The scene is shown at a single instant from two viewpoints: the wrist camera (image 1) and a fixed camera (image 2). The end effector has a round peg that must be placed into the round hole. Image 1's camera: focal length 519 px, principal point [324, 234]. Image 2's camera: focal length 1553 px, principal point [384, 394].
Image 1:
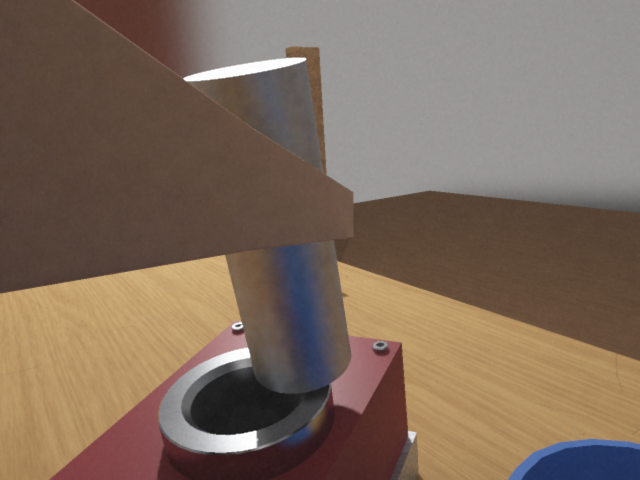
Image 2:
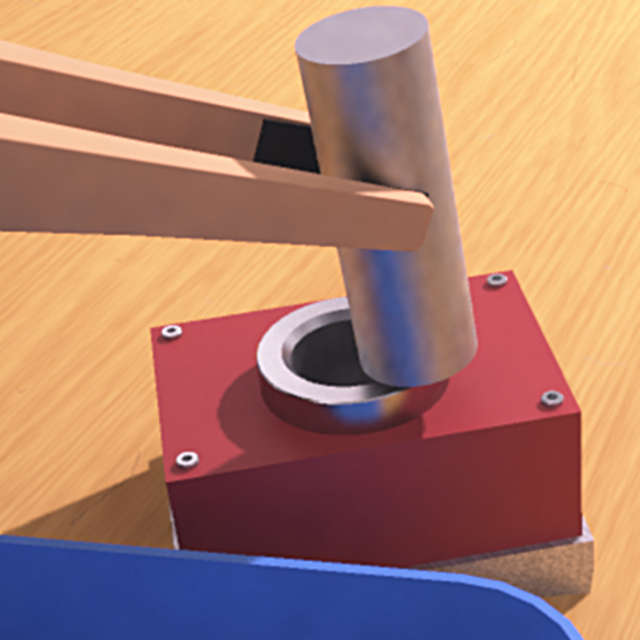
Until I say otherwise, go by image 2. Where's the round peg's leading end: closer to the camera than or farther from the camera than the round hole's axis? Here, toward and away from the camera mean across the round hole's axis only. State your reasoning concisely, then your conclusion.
Image 2: leading end at [418, 351], round hole at [351, 346]
Image 1: leading end at [302, 359], round hole at [245, 391]
Let g be the gap along the axis, d the offset away from image 2's camera, and s the offset to the right in image 2
s ≈ 15.6 mm
In image 2 it looks -2.8 mm out along the axis: 0.84 g + 0.55 d - 0.01 s = -2.8
In image 1 it looks 17.1 mm across the axis (right is positive): -0.69 d + 0.72 s = 17.1
Solving: g = 2.4 mm, d = -8.5 mm
=> Closer
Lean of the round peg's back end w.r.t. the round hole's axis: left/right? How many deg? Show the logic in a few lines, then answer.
Leading end at [418, 351]
50 mm back along its center line: [384, 161]
If it were straight, that would be at [403, 158]
The difference has a component of 19.8 px left
At about 4.65 px/mm, that's 19.8 / 4.65 = 4.3 mm
Its back end leans asin(4.3 / 50) = 5° that way, so its leading end points right
=> Left, 5°
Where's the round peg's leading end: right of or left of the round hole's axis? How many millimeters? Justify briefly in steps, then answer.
Leading end at [418, 351], round hole at [351, 346]
Gap along the axis ≈ 2.4 mm
Pushed straight in, it lands at [419, 359]
Its miss has a component of 65.9 px right
Scale that way ≈ 4.22 px/mm
Offset = 65.9 / 4.22 = 15.6 mm
=> Right, 15.6 mm
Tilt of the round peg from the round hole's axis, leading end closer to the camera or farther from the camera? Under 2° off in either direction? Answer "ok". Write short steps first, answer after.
If it were straight, the round peg would be seen about 56° from end-on
It's seen about 56° from end-on
Its back end leans 56 - 56 = 0°
=> ok
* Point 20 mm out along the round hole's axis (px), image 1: [233, 325]
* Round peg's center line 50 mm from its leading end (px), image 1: [269, 193]
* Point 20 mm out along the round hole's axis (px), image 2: [344, 274]
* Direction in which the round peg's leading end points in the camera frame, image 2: [0.16, 0.80, 0.58]
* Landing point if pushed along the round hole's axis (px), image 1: [303, 367]
